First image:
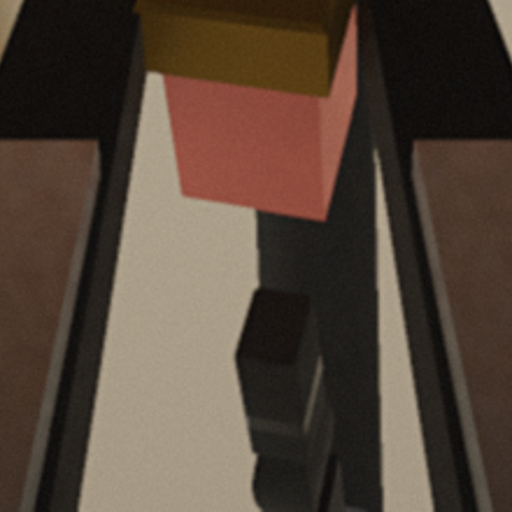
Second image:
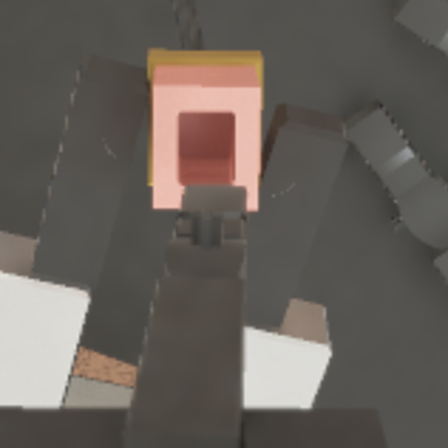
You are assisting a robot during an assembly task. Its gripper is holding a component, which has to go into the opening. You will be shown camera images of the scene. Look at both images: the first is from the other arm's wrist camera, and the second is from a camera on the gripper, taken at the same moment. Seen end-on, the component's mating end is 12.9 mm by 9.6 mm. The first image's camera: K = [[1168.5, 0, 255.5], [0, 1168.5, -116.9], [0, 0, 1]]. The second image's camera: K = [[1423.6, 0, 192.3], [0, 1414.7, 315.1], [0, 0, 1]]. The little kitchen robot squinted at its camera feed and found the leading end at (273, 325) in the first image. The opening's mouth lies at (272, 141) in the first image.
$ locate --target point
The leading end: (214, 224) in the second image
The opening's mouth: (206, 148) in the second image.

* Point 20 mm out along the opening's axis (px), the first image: (280, 234)
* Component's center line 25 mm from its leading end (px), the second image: (208, 280)
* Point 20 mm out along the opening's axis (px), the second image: (207, 174)
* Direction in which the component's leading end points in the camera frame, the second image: [0.05, -0.36, 0.93]
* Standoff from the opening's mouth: 36.9 mm
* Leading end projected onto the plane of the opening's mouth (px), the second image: (211, 170)
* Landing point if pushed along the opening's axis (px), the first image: (258, 163)

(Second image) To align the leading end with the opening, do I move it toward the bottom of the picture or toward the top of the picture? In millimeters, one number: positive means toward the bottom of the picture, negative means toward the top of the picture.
-3.9

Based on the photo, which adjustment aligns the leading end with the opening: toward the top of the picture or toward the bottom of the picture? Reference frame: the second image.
Up

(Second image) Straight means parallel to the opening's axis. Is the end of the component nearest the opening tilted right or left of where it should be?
right

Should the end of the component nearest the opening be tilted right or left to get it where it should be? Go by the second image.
left

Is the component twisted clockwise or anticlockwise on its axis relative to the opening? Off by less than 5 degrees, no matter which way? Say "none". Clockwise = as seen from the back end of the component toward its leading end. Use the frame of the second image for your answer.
none

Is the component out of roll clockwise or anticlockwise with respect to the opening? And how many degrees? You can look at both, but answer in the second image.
0 degrees

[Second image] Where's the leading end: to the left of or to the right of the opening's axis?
Right

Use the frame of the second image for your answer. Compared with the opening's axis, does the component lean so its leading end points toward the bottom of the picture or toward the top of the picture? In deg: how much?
2 degrees up

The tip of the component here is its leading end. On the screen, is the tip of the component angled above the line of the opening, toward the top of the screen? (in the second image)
Yes

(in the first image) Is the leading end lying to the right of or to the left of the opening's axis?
Left
